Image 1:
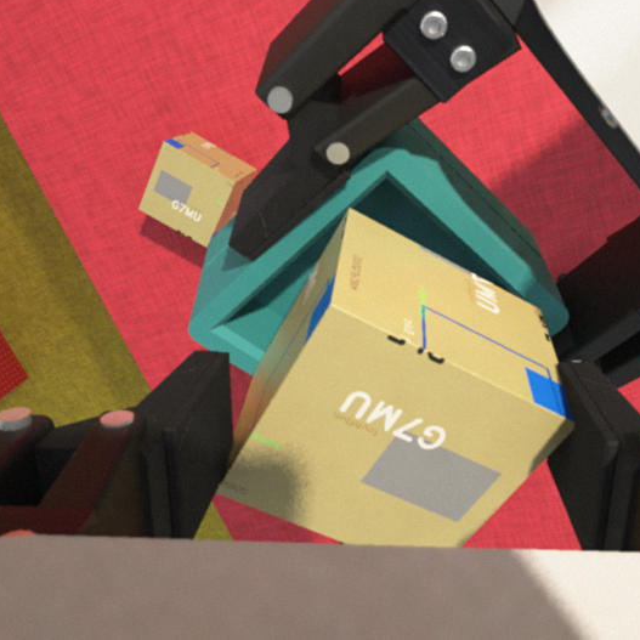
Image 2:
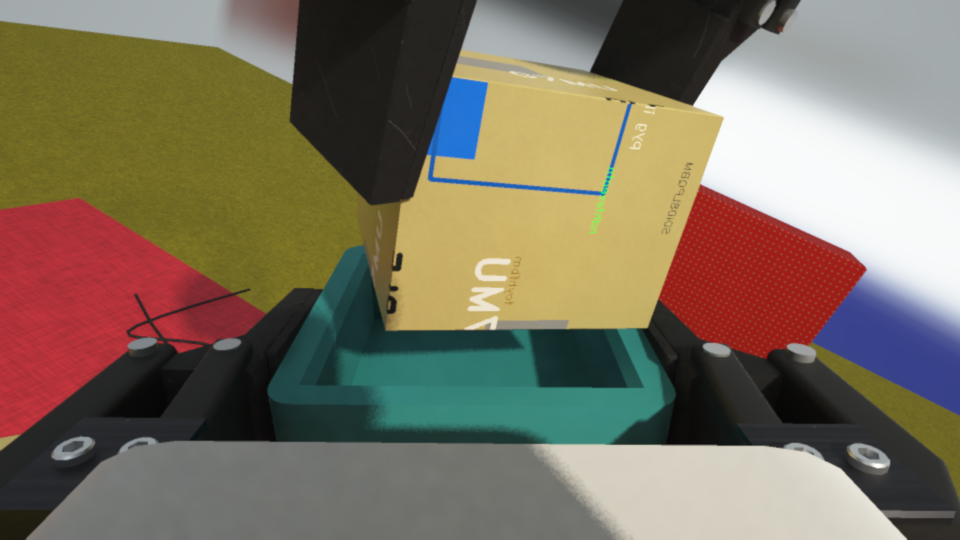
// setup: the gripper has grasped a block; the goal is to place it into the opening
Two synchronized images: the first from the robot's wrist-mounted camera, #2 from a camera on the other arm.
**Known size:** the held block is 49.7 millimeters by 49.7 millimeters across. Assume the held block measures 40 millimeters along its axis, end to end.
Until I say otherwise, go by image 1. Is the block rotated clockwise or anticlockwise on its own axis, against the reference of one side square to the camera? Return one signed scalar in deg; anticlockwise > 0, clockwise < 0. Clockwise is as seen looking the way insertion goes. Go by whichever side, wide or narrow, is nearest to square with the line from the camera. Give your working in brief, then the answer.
Across its leading end, its midline runs from (298, 295) to (480, 383)
Square to the camera, that would run from (288, 337) to (497, 344)
So it's rolled about 28° clockwise
Answer: -28
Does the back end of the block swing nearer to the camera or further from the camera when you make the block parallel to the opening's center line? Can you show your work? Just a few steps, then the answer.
If it were straight, the block would be seen about 42° from end-on
It's seen about 34° from end-on
Its back end leans 42 - 34 = 8° nearer to the camera, so its leading end points further from the camera
Answer: Further
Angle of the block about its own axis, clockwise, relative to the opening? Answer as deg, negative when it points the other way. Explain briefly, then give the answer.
Across its leading end, its midline runs from (298, 295) to (480, 383)
Matched to the opening, that would run from (316, 273) to (460, 400)
So it's rolled about 17° anticlockwise
Answer: -17
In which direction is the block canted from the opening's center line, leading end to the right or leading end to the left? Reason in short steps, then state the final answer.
Leading end at (392, 340)
30 mm back along its center line: (390, 425)
If it were straight, that would be at (404, 438)
The difference has a component of 13.1 px to the left
At about 4.98 px/mm, that's 13.1 / 4.98 = 2.6 mm
Its back end leans asin(2.6 / 30) = 5° that way, so its leading end points to the right
Answer: Right
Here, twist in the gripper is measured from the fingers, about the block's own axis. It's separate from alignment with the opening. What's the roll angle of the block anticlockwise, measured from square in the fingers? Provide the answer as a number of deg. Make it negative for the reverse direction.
-28
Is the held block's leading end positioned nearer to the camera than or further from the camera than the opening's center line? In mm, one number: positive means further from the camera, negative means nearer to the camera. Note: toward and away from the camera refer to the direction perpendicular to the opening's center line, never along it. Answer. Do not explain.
-5.0
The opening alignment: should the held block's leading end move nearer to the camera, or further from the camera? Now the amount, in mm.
Further, 5.0 mm
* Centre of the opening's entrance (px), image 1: (383, 325)
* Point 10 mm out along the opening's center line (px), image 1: (386, 351)
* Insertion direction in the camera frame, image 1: [-0.08, -0.63, 0.77]
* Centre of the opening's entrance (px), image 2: (472, 304)
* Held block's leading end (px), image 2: (485, 265)
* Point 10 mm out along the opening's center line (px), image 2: (472, 265)
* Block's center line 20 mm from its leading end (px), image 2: (503, 175)
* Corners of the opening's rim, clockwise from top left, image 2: (369, 254), (576, 256), (630, 381), (313, 378)
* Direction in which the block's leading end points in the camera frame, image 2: [-0.17, 0.89, 0.43]
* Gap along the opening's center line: 12.0 mm
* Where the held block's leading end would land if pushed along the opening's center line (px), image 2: (484, 314)
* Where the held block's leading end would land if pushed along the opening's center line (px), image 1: (389, 309)
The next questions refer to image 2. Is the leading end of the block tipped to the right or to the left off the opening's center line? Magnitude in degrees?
Left, 9 deg
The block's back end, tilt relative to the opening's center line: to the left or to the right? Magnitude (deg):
Right, 9 deg
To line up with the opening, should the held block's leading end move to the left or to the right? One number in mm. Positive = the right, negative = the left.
-2.7
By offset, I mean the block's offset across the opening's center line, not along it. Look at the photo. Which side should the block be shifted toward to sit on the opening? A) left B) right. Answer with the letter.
A
